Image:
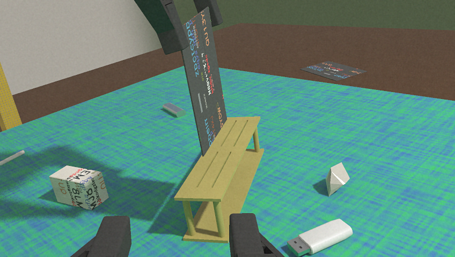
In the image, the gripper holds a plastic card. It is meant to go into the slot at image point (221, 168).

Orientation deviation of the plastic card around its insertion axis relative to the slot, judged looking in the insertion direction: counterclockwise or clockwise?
clockwise

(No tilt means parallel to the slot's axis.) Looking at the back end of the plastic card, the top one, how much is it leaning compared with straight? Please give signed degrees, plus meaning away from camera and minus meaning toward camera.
-4°

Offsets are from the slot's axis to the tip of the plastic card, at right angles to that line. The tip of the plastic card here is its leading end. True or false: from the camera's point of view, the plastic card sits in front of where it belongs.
True

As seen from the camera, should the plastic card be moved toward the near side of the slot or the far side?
far

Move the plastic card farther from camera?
Yes
